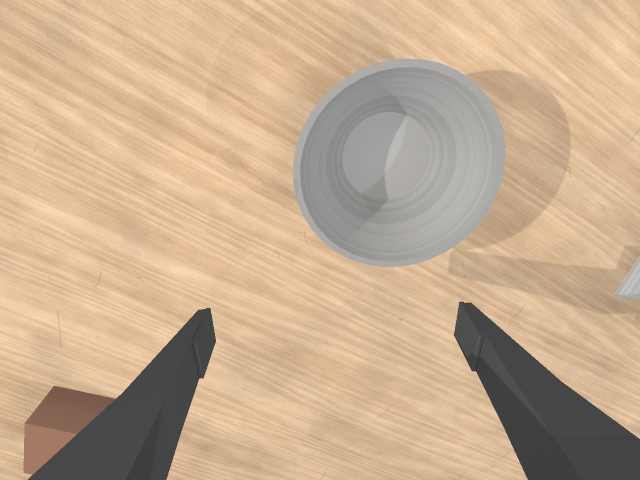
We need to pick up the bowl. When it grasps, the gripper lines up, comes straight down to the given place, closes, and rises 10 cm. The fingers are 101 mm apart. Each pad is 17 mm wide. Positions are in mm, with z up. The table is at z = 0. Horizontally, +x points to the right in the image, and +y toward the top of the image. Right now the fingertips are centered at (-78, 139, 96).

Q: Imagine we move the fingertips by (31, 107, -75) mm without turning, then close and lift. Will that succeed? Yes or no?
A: No

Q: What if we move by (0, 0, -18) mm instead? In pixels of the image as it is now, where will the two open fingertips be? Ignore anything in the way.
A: (222, 299) and (443, 294)

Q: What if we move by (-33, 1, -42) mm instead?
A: (167, 271) and (365, 266)

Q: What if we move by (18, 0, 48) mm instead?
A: (237, 423) and (568, 414)

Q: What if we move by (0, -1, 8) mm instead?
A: (209, 339) and (462, 332)

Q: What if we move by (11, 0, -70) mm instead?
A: (260, 247) and (434, 243)

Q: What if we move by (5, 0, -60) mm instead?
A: (247, 256) and (428, 251)

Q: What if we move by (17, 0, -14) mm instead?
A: (258, 304) and (483, 299)

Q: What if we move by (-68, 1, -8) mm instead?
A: (59, 312) and (293, 306)
